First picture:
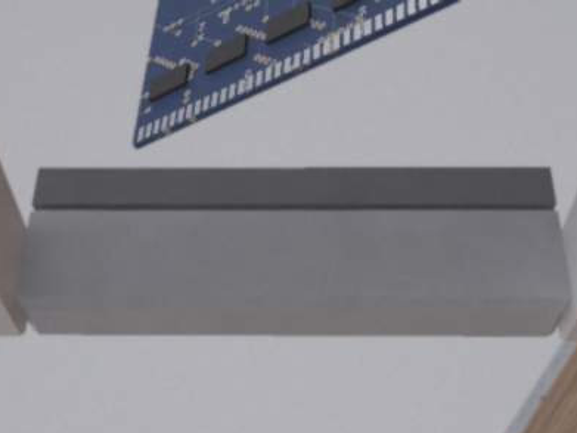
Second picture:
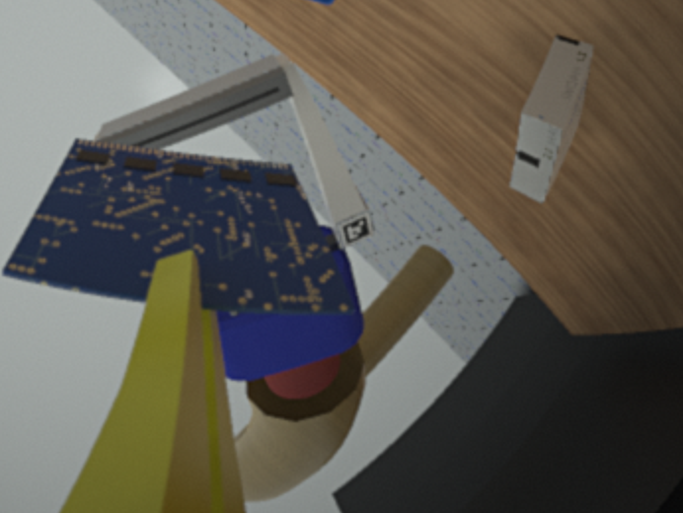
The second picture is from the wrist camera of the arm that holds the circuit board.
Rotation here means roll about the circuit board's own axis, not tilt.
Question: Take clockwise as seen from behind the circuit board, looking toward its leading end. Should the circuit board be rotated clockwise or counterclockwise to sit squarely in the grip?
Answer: Counterclockwise

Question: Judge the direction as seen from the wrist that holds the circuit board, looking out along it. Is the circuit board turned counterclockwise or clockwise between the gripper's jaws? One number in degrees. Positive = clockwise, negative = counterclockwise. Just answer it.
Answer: 31
